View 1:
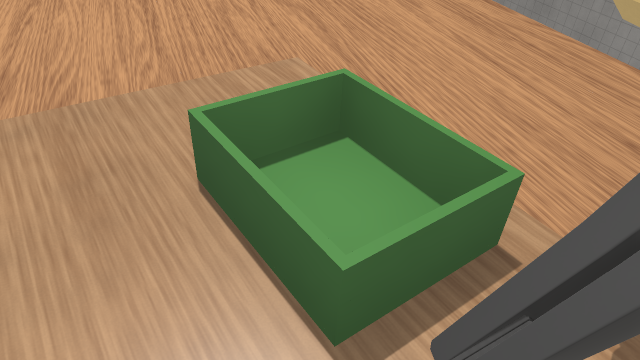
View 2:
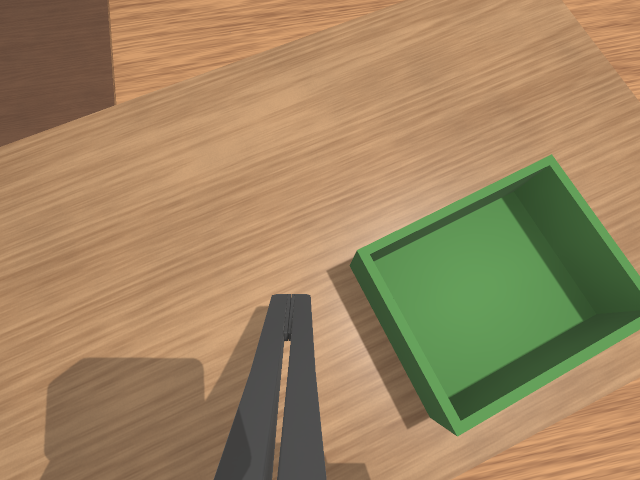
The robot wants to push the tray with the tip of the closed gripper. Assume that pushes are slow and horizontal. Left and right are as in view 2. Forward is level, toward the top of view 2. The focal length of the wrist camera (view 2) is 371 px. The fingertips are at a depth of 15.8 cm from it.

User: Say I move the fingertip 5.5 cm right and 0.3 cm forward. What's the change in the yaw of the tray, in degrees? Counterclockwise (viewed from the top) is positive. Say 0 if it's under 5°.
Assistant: 0
